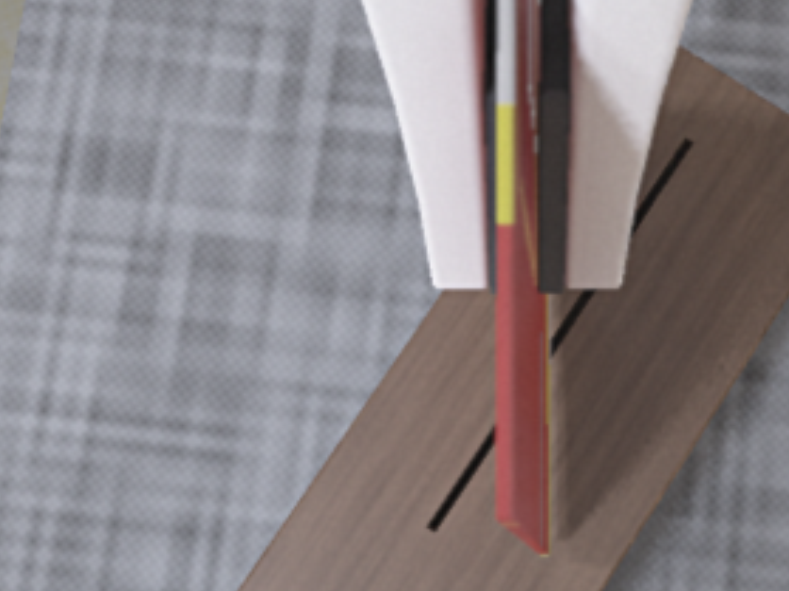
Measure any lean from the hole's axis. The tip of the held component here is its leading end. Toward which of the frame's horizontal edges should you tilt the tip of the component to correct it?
Toward the top edge
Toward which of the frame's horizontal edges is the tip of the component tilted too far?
Toward the bottom edge
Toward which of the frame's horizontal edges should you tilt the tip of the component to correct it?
Toward the top edge
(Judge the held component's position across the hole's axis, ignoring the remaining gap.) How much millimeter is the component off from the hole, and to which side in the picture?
2 mm to the left
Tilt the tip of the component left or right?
Left
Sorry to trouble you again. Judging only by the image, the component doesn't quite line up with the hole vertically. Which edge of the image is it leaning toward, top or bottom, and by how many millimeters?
Top, 2 mm
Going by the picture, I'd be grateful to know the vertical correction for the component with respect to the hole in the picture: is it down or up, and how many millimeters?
Down, 2 mm
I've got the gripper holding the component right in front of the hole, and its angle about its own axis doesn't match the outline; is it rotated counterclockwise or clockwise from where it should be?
It's rotated 33.6° counterclockwise from where it should be.
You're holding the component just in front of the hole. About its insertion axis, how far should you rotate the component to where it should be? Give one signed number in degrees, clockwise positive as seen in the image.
+33.6°
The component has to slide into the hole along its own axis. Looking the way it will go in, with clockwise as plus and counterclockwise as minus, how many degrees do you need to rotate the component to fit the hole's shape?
+33.6°
